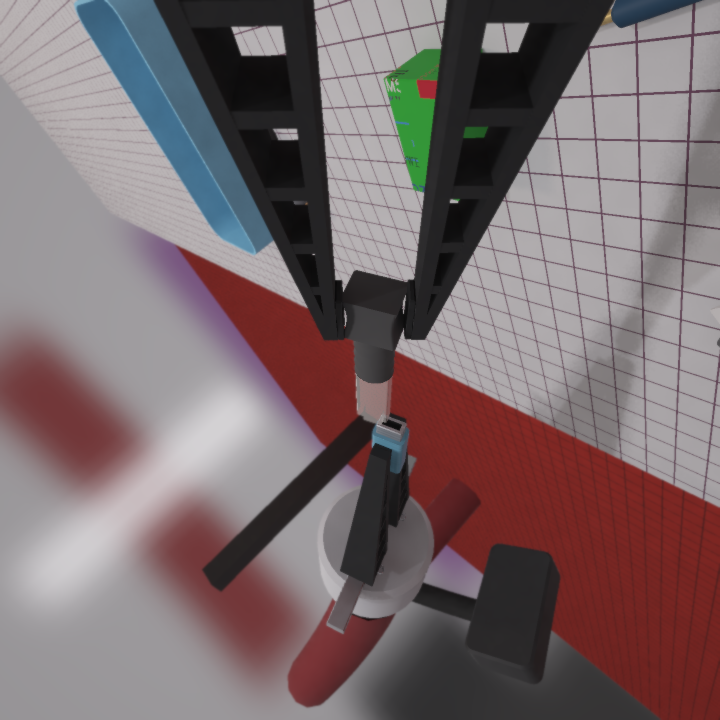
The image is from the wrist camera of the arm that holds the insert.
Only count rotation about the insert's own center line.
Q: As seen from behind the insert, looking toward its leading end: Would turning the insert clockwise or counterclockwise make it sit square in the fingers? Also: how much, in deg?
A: 19° counterclockwise
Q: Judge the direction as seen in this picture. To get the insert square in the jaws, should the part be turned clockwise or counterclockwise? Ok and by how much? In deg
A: 19° counterclockwise
